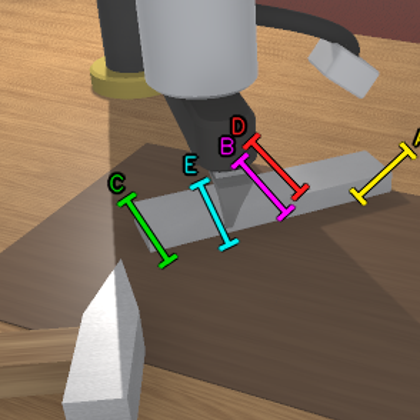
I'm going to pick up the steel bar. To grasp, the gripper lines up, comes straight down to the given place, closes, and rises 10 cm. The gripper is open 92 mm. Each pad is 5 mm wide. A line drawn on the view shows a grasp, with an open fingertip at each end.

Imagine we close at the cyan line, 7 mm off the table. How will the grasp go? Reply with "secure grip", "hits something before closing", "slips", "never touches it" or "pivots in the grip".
pivots in the grip
